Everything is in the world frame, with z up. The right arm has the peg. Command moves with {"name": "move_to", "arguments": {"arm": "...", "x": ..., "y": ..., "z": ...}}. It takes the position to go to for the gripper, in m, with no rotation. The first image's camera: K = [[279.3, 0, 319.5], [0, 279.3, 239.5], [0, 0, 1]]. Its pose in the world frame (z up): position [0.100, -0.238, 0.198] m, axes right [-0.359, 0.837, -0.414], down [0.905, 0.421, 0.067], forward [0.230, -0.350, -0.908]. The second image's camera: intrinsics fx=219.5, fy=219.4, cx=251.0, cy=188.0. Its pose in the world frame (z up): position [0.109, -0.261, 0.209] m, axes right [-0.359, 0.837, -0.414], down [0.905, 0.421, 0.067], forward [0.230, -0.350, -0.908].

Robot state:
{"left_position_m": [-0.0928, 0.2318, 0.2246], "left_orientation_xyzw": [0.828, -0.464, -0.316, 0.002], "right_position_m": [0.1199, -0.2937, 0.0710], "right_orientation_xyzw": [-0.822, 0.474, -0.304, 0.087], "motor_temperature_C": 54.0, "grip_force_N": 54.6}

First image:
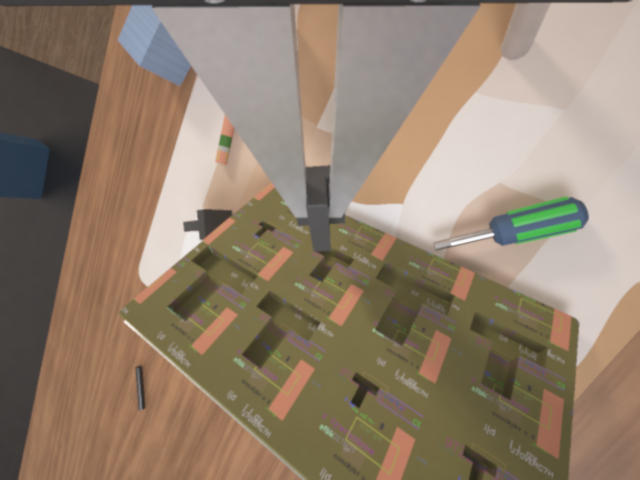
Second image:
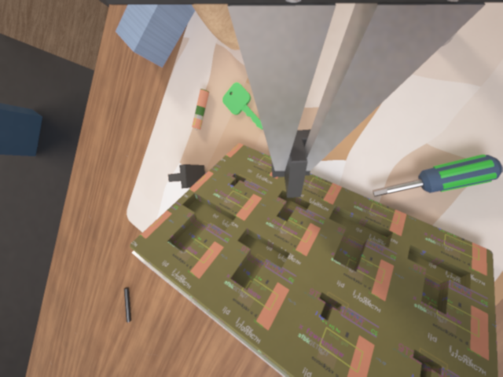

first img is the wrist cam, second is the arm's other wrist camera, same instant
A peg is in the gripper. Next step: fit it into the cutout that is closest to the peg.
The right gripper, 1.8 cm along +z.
{"name": "move_to", "arguments": {"arm": "right", "x": 0.1199, "y": -0.2937, "z": 0.0890}}
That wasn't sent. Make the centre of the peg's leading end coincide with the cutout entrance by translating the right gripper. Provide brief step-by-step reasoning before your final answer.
Now at [0.1199, -0.2937, 0.0710]
Move by [0.0232, 0.0012, -0.0257]
x: 0.1199 + 0.0232 = 0.1431
y: -0.2937 + 0.0012 = -0.2925
z: 0.0710 - 0.0257 = 0.0453
Answer: {"name": "move_to", "arguments": {"arm": "right", "x": 0.1431, "y": -0.2925, "z": 0.0453}}
